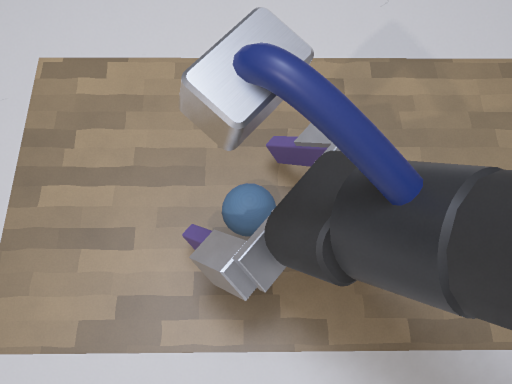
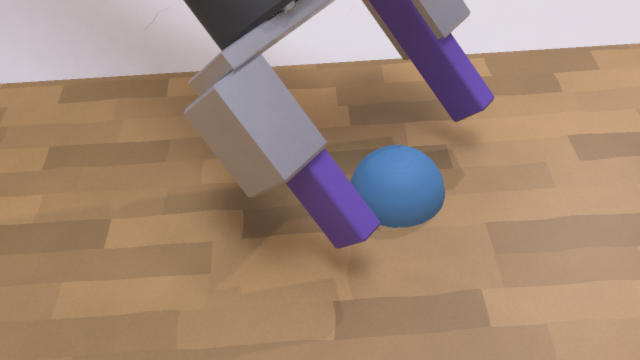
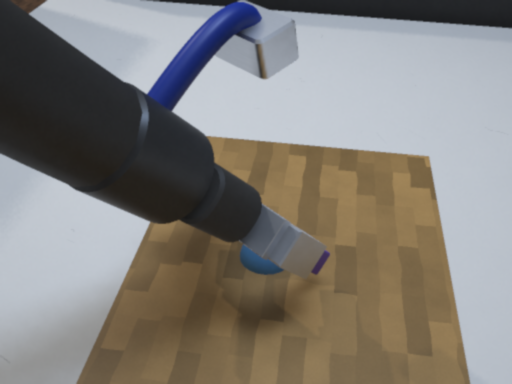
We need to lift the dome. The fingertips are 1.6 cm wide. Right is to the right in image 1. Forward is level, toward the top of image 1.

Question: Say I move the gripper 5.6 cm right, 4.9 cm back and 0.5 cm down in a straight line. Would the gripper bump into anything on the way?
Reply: No.
